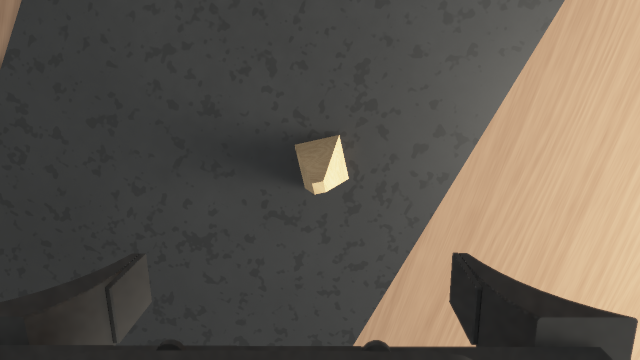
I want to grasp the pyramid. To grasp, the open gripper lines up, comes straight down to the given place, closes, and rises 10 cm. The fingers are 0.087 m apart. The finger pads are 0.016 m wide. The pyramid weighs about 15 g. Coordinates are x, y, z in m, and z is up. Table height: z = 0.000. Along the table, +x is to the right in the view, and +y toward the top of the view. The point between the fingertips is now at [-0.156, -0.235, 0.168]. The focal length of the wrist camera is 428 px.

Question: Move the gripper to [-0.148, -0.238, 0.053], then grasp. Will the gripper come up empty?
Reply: No
